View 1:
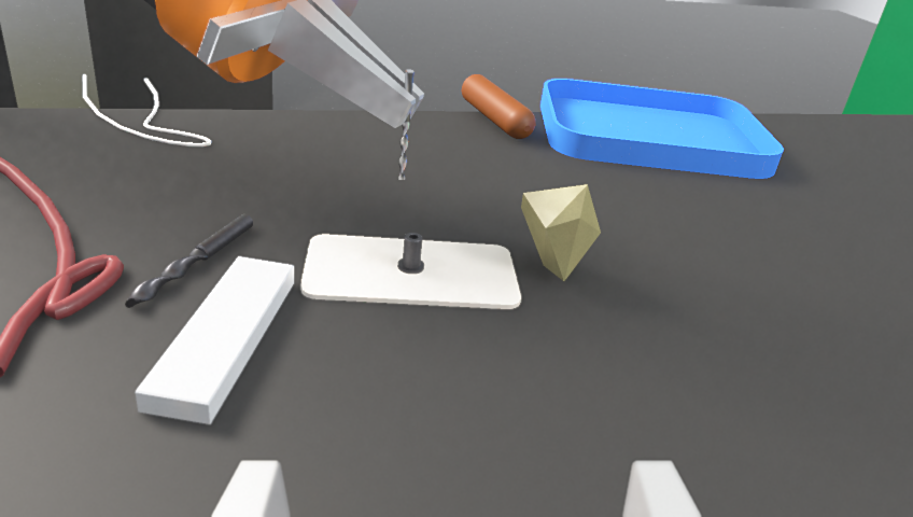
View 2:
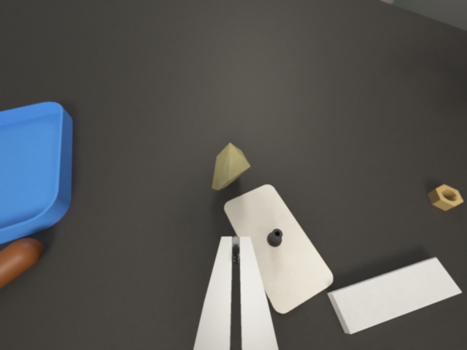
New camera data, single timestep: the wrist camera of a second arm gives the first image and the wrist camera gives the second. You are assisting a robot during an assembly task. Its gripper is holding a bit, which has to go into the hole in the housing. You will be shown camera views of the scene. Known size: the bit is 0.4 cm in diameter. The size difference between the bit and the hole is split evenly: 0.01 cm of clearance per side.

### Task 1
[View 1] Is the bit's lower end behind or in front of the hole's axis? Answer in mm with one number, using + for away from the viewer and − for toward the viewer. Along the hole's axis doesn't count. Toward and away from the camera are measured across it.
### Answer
38.4
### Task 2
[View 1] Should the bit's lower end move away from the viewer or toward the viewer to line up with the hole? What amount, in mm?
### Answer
Toward, 38.4 mm
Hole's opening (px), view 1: (413,236)
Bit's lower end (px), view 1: (401,179)
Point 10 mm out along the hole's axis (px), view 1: (415,217)
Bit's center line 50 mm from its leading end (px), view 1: (409,79)
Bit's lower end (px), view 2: (235,262)
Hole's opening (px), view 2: (277,233)
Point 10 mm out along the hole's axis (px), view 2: (279,229)
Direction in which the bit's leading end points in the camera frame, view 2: [0.00, 0.53, 0.85]
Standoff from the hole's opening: 9.7 mm
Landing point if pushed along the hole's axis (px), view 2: (235,265)
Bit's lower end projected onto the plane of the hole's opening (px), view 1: (399,197)
